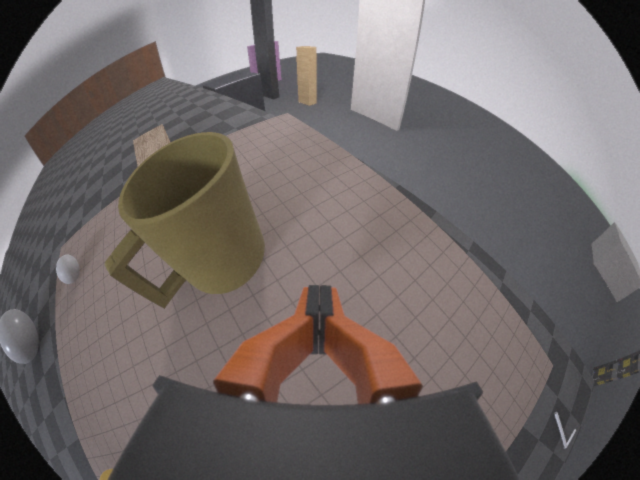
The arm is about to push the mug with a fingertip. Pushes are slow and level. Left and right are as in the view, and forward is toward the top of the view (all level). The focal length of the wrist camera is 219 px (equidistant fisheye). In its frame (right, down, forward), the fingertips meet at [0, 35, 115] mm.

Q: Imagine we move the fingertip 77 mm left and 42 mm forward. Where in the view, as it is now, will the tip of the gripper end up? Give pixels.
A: [207, 238]

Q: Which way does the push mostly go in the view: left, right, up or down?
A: left

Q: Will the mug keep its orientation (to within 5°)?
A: Yes.

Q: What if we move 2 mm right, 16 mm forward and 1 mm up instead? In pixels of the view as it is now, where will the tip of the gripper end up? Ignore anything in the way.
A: [323, 276]

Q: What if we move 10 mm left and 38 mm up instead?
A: [295, 277]
